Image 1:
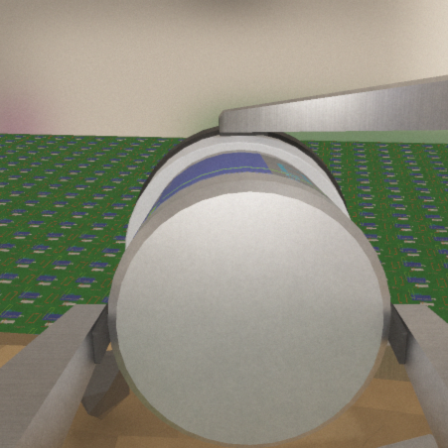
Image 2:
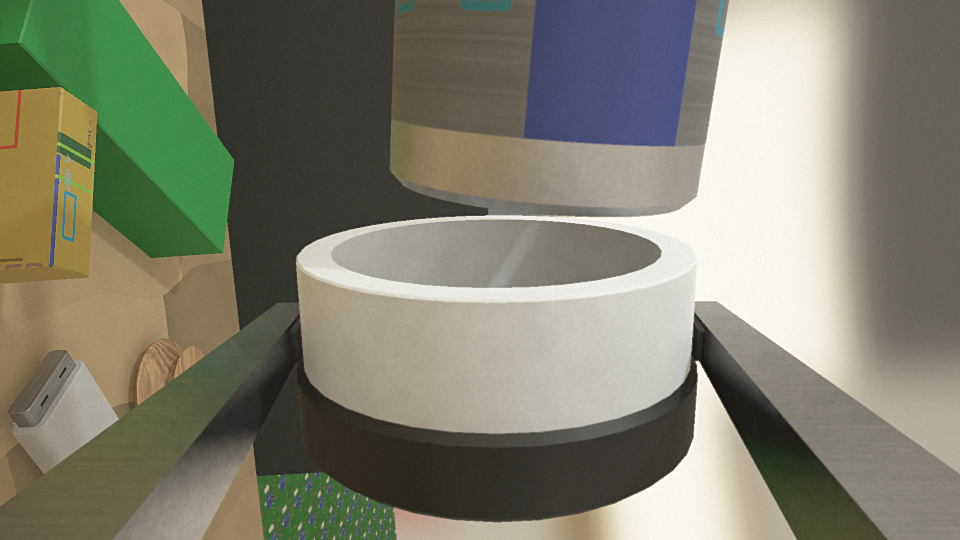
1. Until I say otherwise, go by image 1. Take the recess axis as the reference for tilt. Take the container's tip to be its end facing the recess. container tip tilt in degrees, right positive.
-2
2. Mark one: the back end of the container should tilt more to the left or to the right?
left
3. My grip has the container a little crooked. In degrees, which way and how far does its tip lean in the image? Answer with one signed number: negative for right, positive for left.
2°
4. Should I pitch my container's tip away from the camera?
No.
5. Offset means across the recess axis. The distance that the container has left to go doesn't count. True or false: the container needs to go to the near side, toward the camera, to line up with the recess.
False
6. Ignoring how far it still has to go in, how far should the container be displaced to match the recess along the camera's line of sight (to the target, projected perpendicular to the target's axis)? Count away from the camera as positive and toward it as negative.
+9 mm
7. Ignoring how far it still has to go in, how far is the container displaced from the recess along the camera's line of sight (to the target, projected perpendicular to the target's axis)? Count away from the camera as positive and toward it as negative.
-9 mm
